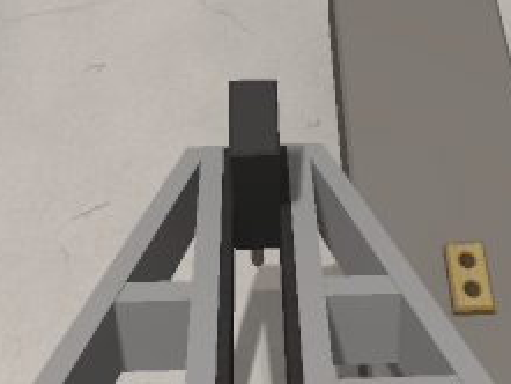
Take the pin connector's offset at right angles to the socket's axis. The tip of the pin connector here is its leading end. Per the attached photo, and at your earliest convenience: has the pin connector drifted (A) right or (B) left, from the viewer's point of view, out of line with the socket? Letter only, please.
B

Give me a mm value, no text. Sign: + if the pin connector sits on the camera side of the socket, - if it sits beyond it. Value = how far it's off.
6
